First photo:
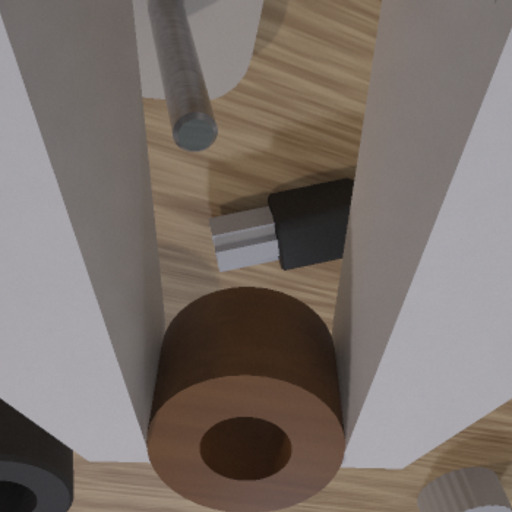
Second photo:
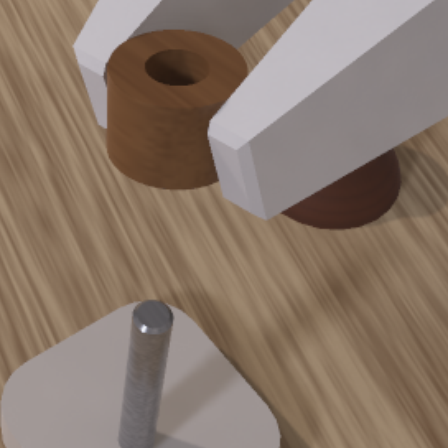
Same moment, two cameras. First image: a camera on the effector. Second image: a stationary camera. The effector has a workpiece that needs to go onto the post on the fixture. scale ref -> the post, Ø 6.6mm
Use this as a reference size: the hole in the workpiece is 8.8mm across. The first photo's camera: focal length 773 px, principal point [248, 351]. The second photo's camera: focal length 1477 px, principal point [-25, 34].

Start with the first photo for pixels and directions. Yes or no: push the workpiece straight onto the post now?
No. Tilt the workpiece's tail end 9° to the right and 10° further from the camera, pivoting on its leading end. Then guide it straight on.
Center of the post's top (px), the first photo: [195, 135]
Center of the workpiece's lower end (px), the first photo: [248, 356]
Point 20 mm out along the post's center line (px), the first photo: [216, 220]
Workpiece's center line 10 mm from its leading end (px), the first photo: [246, 421]
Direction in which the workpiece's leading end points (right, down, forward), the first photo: [0.02, -0.63, 0.77]
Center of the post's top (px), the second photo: [153, 314]
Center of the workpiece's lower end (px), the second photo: [173, 149]
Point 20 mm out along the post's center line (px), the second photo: [163, 242]
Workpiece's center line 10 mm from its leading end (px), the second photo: [176, 90]
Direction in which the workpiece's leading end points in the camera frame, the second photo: [0.04, 0.84, 0.54]
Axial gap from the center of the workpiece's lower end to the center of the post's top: 43.1 mm
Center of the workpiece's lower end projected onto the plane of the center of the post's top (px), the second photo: [151, 317]
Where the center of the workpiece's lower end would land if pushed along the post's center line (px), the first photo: [196, 138]
